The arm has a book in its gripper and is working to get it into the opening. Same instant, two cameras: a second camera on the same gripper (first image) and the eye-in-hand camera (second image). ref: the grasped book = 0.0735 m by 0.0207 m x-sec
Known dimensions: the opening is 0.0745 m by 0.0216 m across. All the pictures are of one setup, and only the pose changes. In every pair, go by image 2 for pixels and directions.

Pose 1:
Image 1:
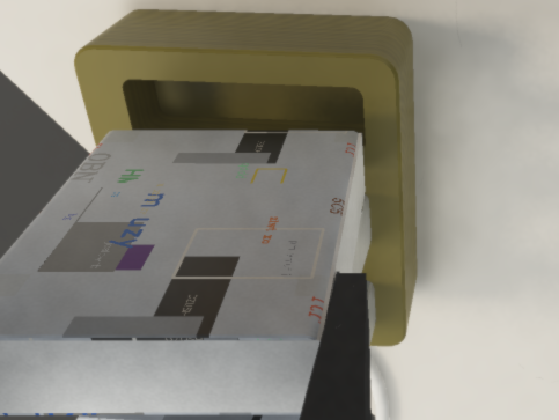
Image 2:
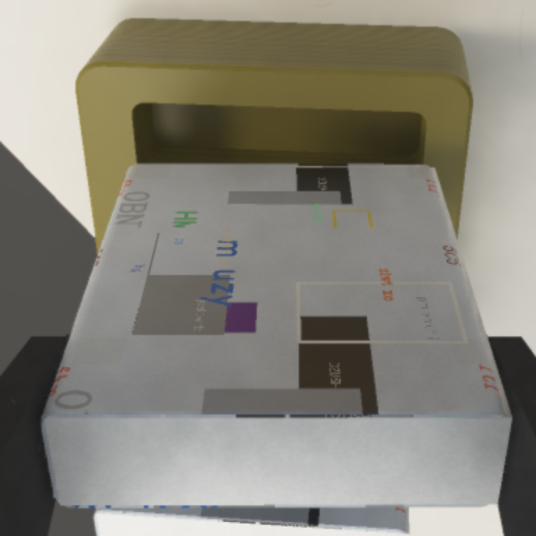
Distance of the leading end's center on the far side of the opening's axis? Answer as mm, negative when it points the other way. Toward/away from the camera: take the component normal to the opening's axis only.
5.8

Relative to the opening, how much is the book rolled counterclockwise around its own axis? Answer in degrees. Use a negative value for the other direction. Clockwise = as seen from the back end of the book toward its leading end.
0

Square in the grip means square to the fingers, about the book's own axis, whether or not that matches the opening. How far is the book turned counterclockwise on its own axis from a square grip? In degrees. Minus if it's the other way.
0

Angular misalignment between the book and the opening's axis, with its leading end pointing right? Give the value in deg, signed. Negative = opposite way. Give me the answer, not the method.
-5

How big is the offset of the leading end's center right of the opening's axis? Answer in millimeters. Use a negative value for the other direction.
3.7

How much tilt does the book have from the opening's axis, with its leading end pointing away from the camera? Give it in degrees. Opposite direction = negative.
2
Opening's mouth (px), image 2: (277, 147)

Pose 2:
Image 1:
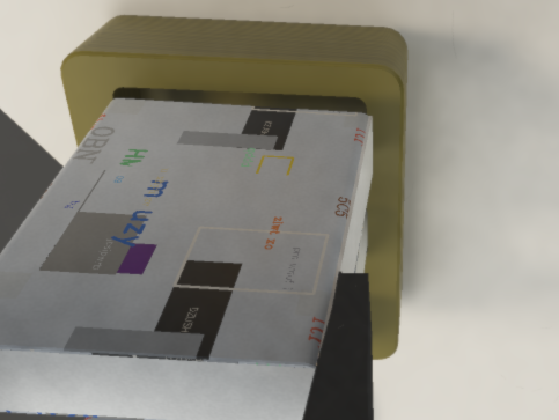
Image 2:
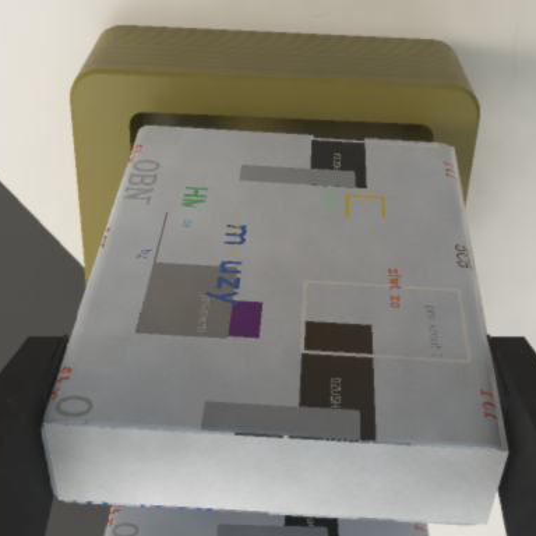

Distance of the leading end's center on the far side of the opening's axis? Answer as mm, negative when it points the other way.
-1.8

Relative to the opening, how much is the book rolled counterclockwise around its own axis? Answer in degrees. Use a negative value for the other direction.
0

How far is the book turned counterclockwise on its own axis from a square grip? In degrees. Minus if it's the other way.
-2

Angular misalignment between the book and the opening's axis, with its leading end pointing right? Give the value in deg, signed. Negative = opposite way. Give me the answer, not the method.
2

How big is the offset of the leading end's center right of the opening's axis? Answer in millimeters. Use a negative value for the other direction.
3.1

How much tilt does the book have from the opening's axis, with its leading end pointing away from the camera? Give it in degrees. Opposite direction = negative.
-7
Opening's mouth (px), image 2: (280, 159)

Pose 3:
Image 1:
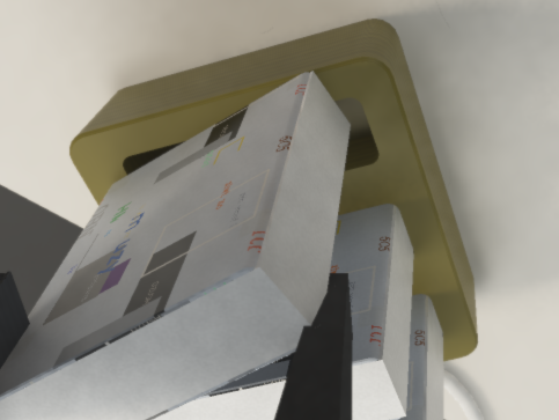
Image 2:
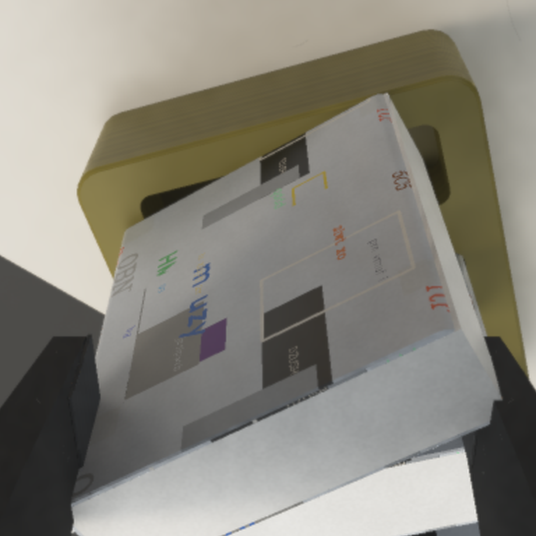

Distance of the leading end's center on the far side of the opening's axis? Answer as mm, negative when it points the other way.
-1.2

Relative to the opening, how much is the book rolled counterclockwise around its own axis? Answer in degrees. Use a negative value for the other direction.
14

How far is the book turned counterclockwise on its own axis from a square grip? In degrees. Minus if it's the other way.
30

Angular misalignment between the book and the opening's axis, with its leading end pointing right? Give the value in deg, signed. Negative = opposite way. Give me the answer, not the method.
-2

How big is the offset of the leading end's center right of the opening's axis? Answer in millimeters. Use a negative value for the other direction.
-6.4

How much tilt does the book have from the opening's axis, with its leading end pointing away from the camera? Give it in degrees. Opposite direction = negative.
-1
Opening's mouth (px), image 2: (294, 200)

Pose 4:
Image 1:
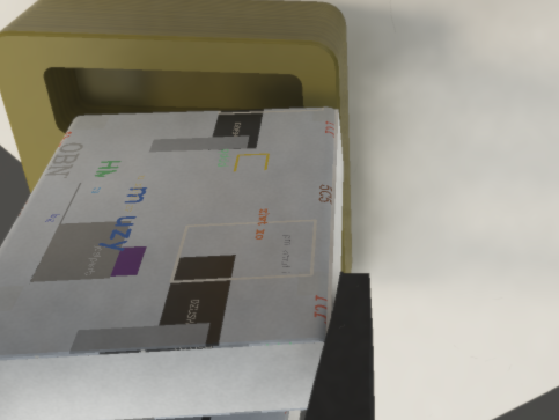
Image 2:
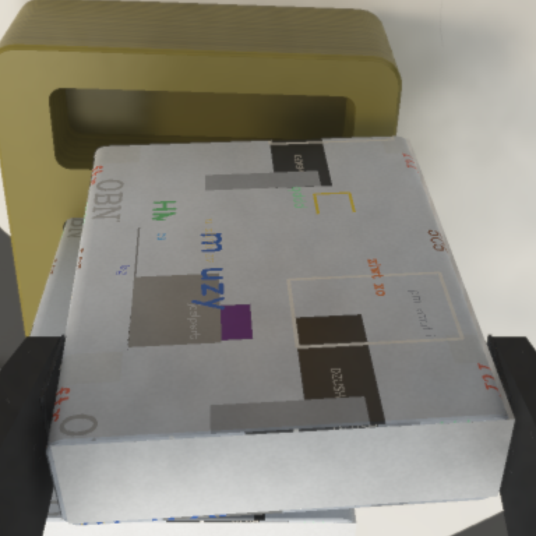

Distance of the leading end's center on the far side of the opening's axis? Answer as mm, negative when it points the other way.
4.4

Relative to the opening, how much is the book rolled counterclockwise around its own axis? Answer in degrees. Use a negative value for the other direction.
2

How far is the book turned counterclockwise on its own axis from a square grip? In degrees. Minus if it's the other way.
0

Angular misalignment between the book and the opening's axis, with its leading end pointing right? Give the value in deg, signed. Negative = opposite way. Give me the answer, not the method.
-3

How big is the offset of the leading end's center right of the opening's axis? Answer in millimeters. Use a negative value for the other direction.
12.6

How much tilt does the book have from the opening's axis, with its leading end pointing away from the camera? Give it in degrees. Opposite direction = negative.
-3
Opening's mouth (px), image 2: (204, 133)

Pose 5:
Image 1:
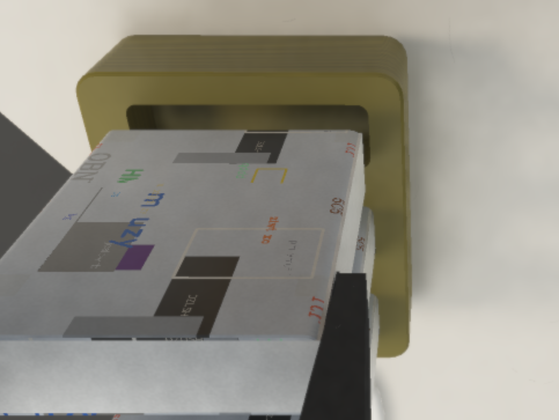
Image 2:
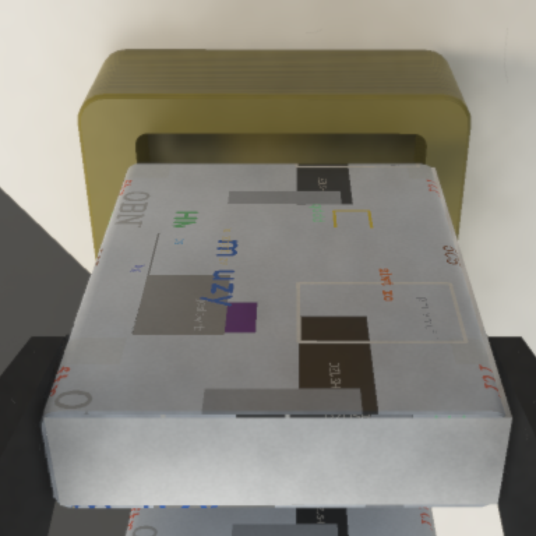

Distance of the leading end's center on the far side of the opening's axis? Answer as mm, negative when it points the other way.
-0.2

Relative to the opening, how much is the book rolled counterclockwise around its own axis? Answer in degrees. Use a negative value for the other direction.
0

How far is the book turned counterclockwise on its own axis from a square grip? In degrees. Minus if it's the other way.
0

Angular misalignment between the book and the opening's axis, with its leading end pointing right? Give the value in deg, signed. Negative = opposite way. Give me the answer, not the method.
0

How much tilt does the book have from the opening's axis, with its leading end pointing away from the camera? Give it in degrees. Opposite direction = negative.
0
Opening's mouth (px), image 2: (281, 172)

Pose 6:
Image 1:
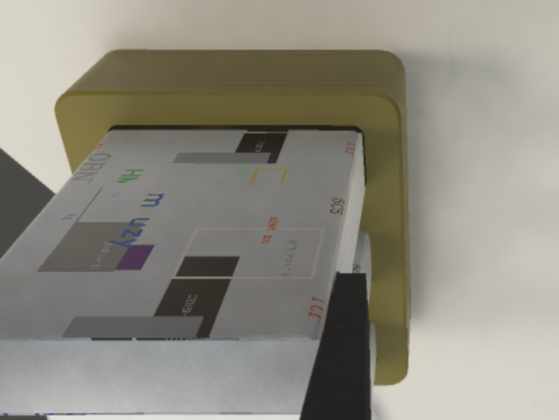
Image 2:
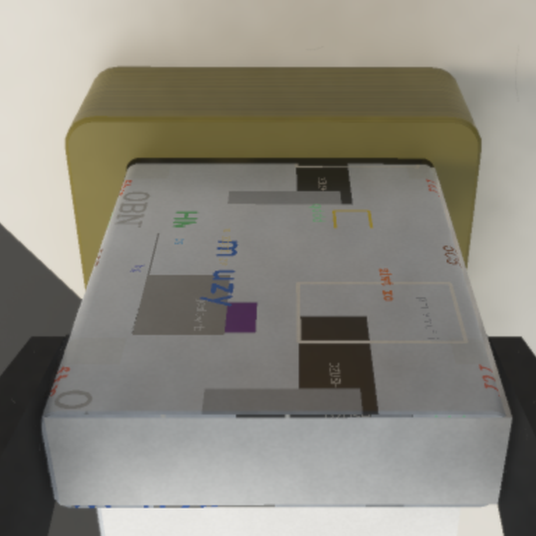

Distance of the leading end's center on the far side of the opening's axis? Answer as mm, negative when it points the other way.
0.0

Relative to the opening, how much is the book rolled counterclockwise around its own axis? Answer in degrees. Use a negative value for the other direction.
0

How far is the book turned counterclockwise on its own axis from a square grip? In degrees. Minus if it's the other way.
0

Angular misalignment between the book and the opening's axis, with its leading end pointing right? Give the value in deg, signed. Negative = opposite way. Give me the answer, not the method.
0

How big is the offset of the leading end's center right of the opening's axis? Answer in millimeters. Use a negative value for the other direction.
0.0

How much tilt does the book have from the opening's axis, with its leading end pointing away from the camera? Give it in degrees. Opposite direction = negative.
0
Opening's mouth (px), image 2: (280, 198)
